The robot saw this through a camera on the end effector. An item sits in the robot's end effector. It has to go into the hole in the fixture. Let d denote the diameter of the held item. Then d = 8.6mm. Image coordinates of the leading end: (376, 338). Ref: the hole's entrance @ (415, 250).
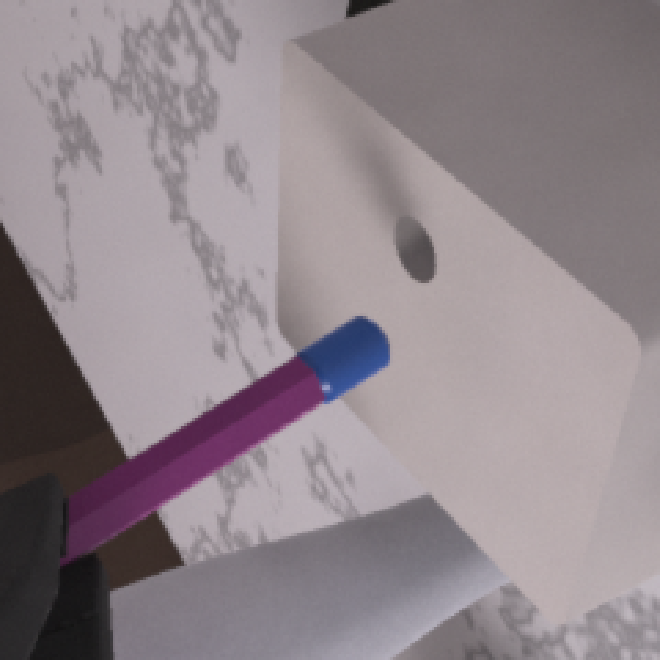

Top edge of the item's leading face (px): (365, 318)
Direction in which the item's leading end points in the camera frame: [0.83, -0.53, 0.20]
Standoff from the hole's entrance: 11.9 mm
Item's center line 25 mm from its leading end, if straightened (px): (228, 403)
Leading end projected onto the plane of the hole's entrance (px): (443, 308)

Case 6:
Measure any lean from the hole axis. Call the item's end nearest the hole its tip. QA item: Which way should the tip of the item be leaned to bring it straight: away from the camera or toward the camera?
The tip should be leaned 2° away from the camera.

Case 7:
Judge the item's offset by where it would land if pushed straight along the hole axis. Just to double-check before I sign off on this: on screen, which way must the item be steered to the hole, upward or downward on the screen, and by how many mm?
Upward, 9.6 mm

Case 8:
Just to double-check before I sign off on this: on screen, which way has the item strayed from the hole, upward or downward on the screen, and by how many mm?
Downward, 9.6 mm

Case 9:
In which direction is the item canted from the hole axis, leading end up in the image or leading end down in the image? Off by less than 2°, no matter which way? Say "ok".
Up

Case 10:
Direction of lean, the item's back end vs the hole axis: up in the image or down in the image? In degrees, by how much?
8° down
